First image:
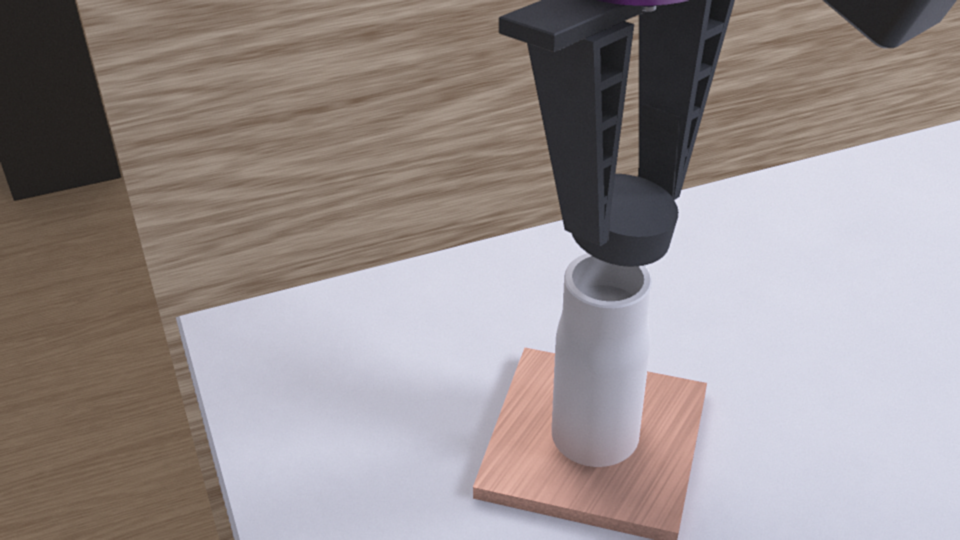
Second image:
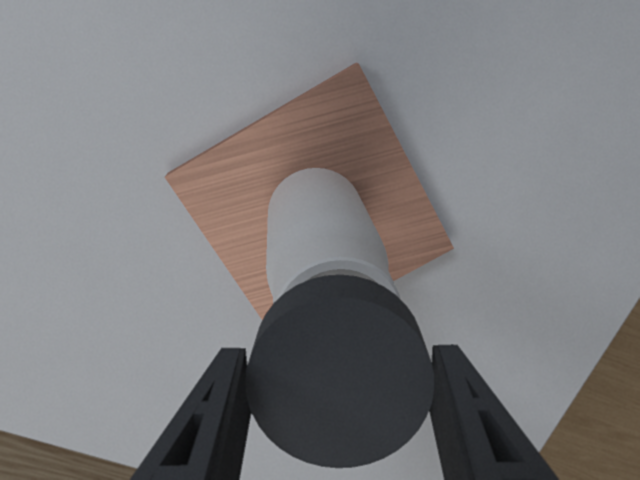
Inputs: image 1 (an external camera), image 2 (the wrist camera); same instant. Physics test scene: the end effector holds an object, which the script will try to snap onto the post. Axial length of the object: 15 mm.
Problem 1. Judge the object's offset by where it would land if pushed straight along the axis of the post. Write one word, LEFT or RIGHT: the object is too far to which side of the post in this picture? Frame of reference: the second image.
LEFT
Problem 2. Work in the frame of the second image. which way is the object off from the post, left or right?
left
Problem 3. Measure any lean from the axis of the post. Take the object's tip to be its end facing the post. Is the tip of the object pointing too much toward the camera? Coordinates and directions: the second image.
No
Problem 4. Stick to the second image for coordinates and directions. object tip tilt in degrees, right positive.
4
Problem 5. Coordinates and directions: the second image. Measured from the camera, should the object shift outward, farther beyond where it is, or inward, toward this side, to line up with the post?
Outward
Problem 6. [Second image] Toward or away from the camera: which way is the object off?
Toward the camera
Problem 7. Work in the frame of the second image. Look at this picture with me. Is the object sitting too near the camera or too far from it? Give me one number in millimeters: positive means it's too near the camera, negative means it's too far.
+2.6 mm
